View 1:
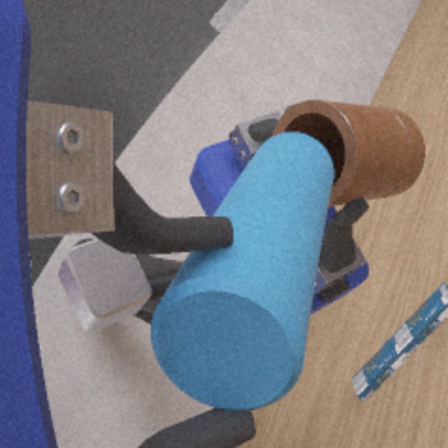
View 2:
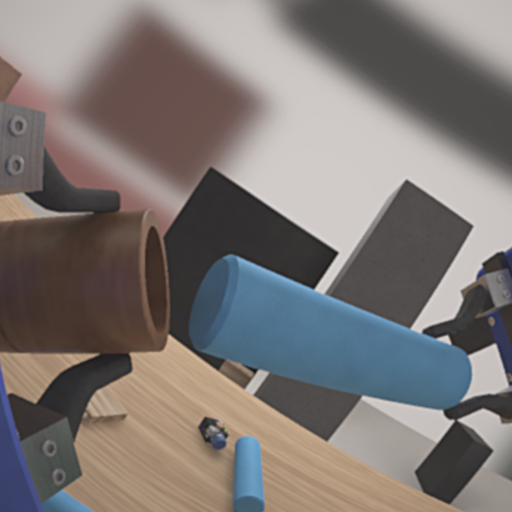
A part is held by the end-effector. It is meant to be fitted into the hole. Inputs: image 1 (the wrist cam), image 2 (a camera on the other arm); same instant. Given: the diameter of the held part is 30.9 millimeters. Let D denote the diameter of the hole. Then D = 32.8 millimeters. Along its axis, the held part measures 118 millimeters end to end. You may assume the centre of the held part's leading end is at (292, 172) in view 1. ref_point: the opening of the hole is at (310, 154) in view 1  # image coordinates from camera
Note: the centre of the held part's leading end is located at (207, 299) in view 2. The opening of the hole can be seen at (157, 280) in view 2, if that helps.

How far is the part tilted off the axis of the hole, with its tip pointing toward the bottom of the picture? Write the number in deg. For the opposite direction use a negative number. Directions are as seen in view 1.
-15
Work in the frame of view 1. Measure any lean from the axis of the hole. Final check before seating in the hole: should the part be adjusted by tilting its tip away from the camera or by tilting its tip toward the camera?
It should be adjusted by tilting its tip 30° toward the camera.
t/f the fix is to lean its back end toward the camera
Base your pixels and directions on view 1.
false
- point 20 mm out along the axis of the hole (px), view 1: (278, 155)
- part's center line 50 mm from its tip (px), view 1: (272, 221)
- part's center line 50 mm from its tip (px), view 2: (335, 345)
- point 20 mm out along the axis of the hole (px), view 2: (222, 275)
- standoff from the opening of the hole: 15 mm
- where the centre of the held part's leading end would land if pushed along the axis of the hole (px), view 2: (158, 302)
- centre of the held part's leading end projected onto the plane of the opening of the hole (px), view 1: (316, 170)
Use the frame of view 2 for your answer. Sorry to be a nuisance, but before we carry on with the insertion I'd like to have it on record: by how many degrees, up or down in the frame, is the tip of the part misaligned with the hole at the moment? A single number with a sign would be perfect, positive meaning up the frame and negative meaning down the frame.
+25°
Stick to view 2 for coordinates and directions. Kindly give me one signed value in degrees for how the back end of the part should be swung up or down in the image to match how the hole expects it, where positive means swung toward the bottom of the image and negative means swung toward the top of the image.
-25°
